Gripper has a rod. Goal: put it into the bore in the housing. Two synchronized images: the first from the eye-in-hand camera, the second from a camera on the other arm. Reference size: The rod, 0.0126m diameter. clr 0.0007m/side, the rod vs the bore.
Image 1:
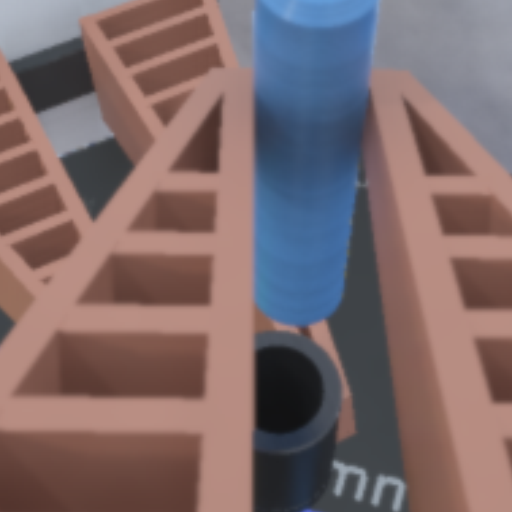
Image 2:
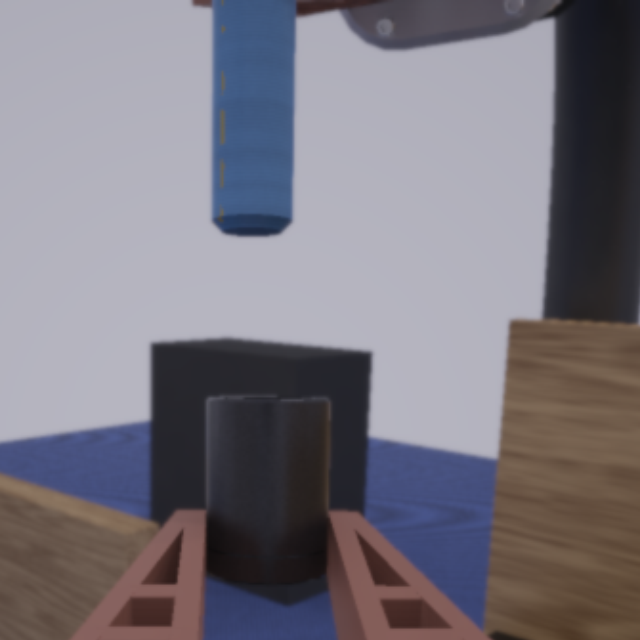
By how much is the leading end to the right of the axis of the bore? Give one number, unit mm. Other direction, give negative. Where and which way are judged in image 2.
-2.9

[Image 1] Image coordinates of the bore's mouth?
x=277, y=388

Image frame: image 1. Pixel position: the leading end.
x=296, y=289

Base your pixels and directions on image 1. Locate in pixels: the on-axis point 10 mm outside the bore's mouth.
x=279, y=358

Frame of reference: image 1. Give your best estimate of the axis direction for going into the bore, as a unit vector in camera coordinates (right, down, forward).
[0.00, 0.67, 0.75]

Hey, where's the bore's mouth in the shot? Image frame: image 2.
x=268, y=398

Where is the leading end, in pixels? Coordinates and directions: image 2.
x=251, y=232

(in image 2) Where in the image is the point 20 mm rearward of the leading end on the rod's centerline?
x=253, y=97

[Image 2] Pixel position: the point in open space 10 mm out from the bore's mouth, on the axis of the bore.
x=269, y=334

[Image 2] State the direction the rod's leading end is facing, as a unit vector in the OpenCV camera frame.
[-0.01, 1.00, 0.09]

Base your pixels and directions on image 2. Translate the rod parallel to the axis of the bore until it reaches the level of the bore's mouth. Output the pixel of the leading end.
x=249, y=398

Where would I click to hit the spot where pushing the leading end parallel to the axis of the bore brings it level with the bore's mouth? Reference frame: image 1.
x=290, y=371
